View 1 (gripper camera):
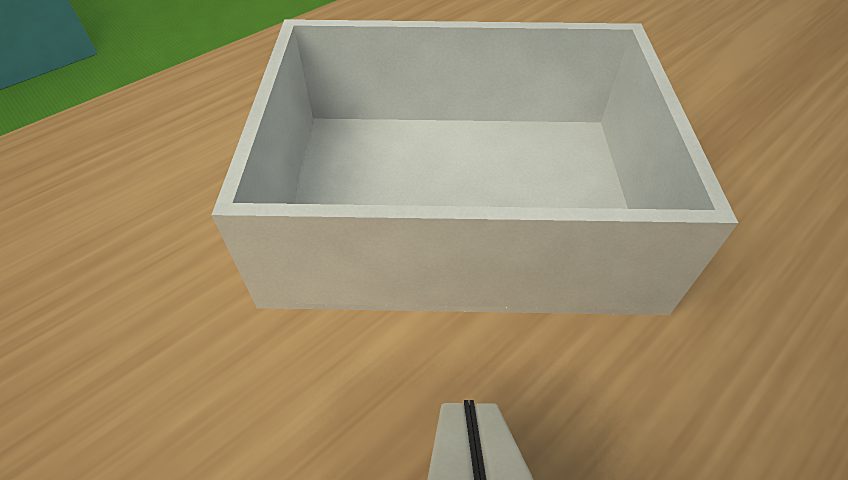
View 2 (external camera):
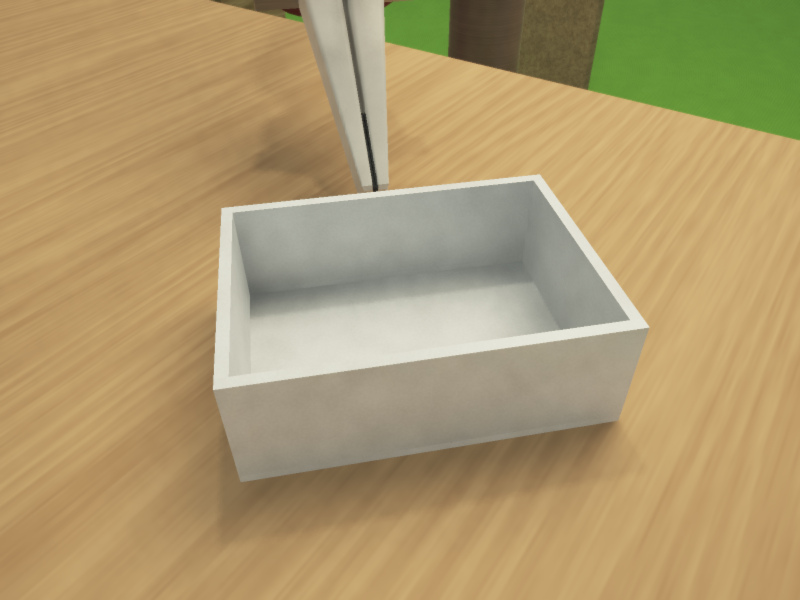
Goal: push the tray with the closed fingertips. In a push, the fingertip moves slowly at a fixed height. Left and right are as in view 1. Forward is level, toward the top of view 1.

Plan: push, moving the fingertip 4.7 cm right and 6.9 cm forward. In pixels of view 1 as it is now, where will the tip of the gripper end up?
(606, 207)

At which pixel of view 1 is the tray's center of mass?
(461, 169)

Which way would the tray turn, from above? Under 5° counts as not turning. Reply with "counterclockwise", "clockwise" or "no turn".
counterclockwise
